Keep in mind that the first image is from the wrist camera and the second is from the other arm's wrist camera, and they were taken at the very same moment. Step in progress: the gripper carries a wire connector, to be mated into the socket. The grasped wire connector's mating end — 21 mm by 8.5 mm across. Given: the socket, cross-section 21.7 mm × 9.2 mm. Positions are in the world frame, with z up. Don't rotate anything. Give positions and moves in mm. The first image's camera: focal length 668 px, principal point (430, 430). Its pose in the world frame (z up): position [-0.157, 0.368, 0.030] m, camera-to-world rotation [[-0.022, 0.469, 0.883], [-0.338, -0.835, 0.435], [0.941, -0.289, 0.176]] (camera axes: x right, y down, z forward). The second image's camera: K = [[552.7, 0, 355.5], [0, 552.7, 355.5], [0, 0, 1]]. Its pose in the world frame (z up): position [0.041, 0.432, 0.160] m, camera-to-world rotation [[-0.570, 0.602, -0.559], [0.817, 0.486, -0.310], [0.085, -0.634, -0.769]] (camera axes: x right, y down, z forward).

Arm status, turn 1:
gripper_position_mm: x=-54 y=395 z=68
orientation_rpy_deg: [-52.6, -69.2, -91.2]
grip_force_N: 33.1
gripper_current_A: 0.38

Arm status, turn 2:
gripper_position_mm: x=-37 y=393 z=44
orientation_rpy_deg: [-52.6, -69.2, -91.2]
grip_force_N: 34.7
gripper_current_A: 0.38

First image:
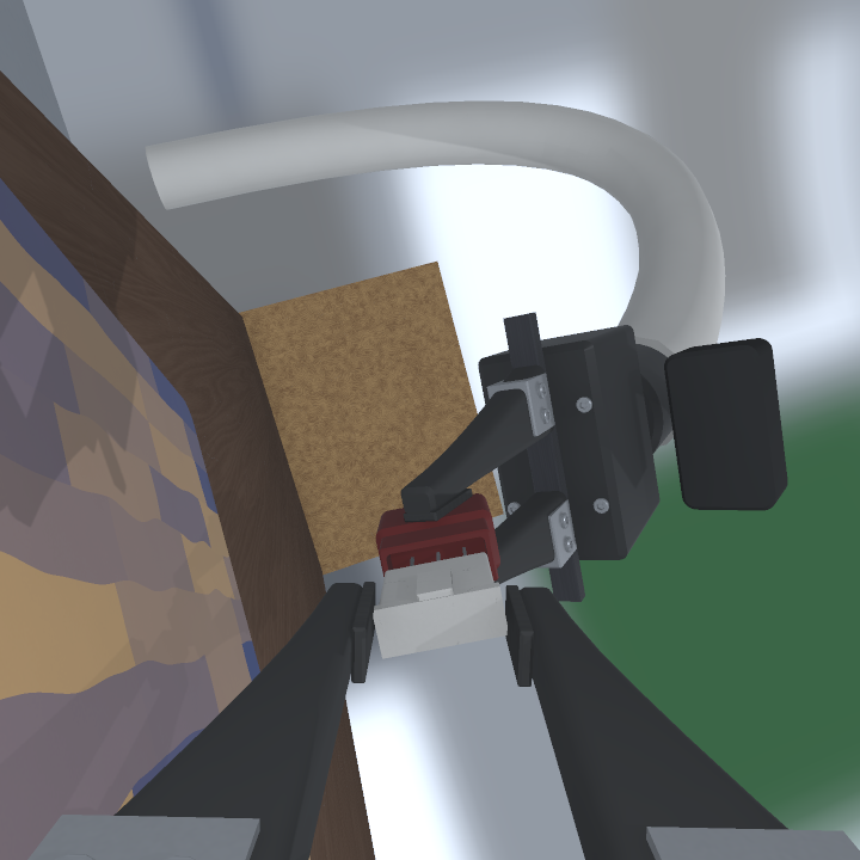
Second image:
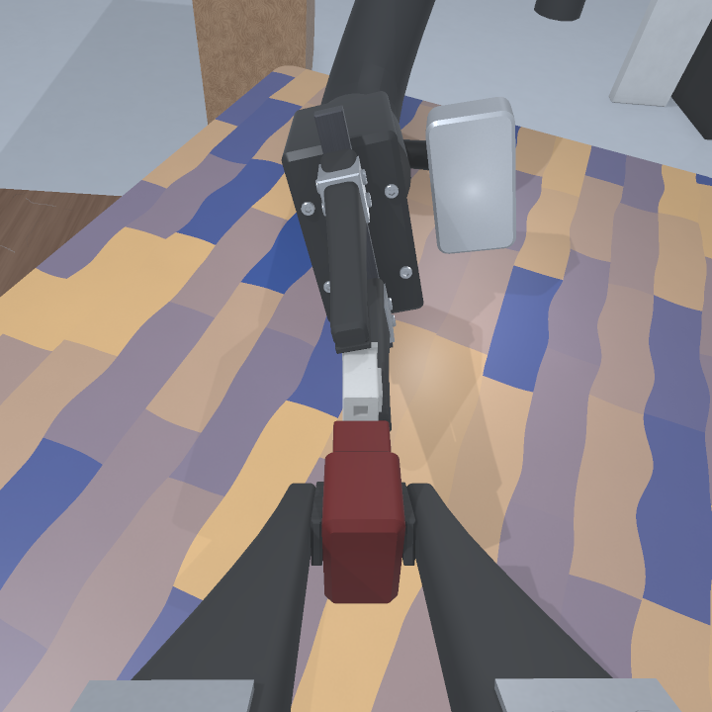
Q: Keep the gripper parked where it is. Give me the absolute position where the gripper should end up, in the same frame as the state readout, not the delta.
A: x=-37 y=393 z=44

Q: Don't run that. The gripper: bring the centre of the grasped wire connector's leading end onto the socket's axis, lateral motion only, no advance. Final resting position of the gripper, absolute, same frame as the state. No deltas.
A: x=-37 y=393 z=44
